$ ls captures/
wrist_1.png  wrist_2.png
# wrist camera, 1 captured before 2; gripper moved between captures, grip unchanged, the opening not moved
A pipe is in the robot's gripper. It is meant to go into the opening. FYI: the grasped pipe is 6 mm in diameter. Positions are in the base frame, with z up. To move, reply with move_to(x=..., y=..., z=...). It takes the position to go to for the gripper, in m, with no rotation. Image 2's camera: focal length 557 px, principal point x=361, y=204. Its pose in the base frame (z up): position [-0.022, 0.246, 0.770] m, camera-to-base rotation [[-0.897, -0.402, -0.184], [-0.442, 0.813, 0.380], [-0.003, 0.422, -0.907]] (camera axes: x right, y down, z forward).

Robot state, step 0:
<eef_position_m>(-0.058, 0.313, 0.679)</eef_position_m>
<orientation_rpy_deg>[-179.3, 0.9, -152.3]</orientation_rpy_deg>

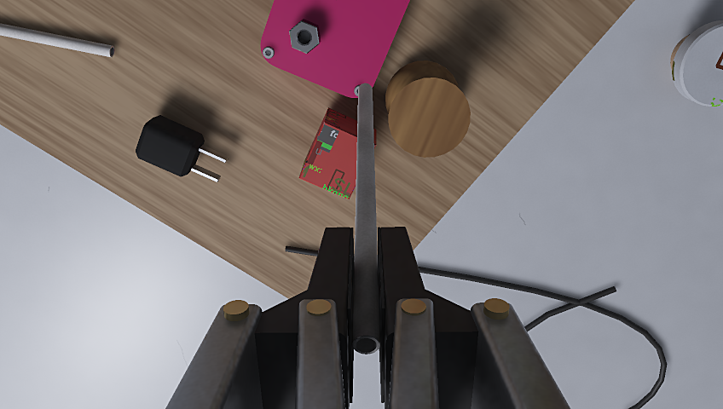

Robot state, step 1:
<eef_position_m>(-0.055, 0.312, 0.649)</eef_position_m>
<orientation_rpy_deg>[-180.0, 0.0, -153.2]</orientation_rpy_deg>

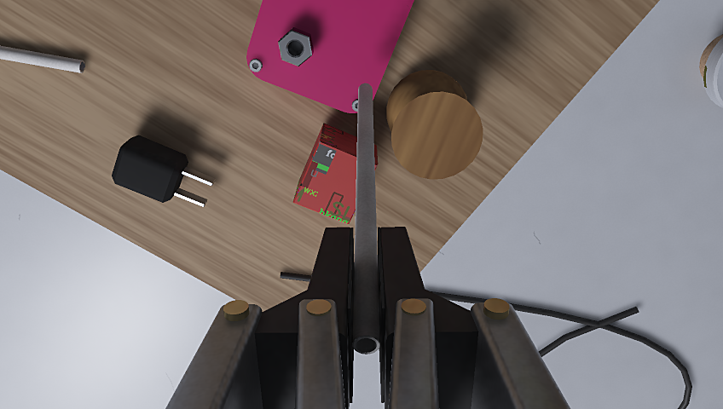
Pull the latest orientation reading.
[-180.0, 0.0, -153.2]
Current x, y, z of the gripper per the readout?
(-0.055, 0.312, 0.649)
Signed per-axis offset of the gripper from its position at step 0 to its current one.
(0.003, -0.001, -0.030)
